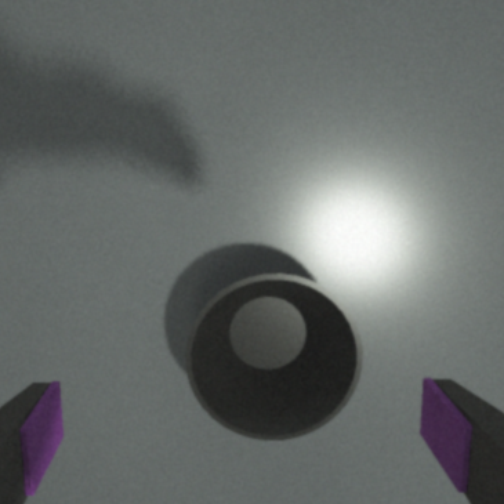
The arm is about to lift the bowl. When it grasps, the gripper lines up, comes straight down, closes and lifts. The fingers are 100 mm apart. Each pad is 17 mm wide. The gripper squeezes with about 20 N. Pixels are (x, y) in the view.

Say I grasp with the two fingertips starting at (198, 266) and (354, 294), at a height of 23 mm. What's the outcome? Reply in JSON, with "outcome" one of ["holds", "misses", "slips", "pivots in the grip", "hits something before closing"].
{"outcome": "slips"}
